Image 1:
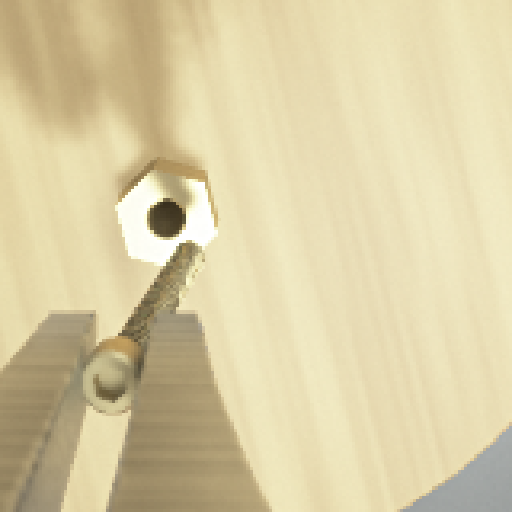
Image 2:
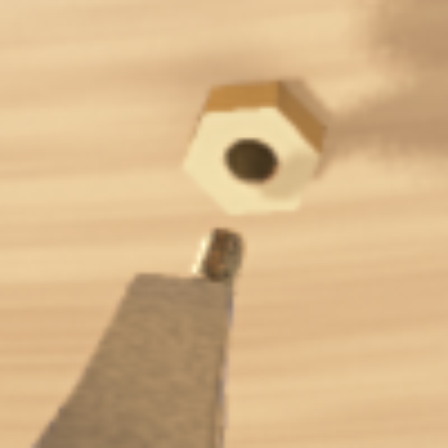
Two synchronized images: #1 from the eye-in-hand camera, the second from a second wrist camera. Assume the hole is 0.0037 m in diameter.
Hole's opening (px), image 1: (166,219)
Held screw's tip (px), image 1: (190,255)
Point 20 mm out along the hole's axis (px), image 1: (148,301)
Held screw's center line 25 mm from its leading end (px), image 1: (115,374)
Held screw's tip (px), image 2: (224,245)
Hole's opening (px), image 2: (250,162)
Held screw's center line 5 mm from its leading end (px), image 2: (216,274)
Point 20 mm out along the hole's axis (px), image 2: (212,316)
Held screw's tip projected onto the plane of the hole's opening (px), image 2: (238,192)
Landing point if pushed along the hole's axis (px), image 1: (194,227)

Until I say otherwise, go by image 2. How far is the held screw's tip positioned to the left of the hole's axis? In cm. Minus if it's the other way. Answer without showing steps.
0.04

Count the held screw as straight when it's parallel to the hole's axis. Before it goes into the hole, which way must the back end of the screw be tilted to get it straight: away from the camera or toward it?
The back end must be tilted 9° away from the camera.

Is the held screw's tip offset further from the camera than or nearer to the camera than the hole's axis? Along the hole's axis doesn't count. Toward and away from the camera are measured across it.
Further

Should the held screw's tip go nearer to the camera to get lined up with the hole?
Yes

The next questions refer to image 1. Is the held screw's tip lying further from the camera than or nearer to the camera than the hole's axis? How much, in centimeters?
Further, 0.03 cm
